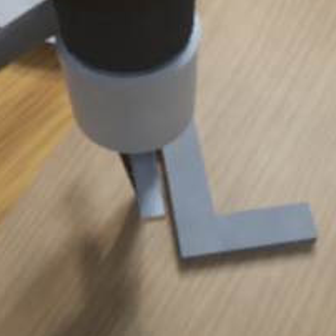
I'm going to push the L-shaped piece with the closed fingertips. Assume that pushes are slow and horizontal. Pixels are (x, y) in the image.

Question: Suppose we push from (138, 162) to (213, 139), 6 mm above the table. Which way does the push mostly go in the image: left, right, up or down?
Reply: right

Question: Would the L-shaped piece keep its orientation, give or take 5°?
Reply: No.
